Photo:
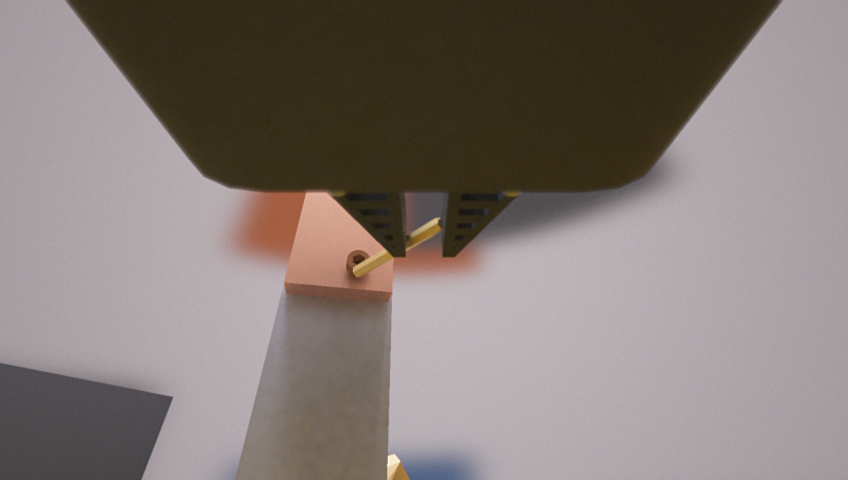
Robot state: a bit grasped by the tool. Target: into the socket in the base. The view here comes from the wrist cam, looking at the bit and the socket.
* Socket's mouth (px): [358, 259]
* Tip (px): [356, 272]
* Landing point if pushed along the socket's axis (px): [355, 276]
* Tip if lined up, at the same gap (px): [359, 255]

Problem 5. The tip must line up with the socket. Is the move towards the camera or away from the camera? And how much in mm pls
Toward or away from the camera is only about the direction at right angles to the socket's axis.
Away, 8 mm

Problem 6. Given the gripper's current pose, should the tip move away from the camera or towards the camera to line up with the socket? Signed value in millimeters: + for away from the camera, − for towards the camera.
8

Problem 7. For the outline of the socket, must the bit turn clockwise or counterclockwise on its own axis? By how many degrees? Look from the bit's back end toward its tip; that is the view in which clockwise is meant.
Counterclockwise, 2°

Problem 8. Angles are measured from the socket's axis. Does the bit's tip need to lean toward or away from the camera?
It needs to lean away from the camera.
